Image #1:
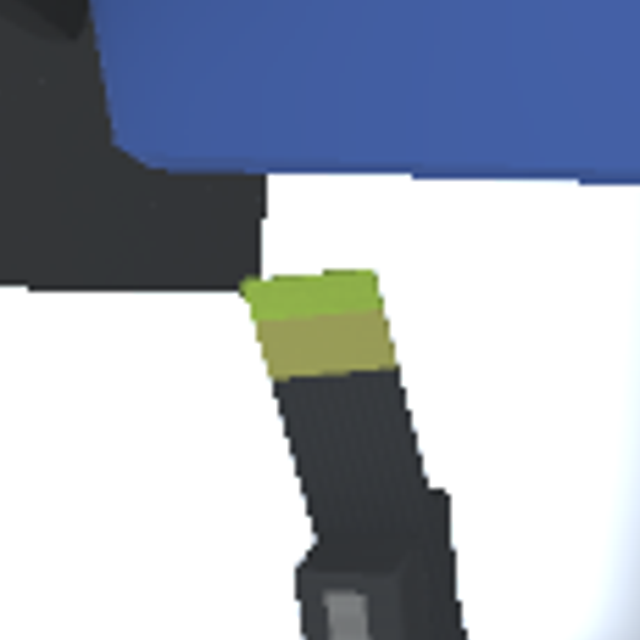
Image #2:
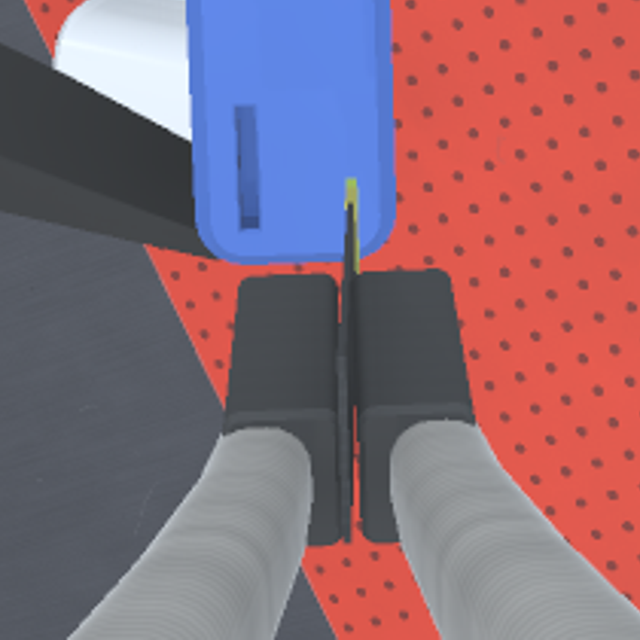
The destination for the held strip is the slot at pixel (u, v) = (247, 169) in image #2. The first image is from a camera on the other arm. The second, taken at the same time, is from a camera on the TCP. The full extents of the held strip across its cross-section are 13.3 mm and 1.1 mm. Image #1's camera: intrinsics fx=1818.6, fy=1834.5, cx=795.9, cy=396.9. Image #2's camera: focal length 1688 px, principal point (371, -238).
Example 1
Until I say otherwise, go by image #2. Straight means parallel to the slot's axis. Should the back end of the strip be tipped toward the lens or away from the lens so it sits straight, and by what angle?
Away from the lens, 8.2°

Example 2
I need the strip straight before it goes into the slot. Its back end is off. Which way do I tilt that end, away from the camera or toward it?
Away from the camera.

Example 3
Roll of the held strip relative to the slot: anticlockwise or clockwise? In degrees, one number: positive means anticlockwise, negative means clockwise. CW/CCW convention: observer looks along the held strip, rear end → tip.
0.0

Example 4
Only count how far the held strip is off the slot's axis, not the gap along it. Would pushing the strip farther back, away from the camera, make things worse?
Yes

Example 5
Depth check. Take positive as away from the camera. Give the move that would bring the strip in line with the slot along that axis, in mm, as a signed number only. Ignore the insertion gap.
-1.6

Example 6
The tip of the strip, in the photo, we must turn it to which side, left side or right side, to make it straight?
left

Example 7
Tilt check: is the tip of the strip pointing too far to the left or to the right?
right

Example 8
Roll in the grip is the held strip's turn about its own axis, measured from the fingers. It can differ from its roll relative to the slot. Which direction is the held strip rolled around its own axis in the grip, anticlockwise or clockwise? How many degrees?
0.1° clockwise
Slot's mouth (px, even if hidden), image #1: (262, 155)
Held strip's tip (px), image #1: (307, 274)
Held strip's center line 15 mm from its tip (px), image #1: (346, 418)
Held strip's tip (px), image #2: (353, 242)
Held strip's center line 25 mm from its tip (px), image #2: (350, 320)
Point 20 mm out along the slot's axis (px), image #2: (239, 243)
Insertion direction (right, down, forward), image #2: [-0.03, -0.13, 0.99]
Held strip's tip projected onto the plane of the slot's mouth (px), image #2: (351, 185)
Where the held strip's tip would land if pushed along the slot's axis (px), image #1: (286, 114)
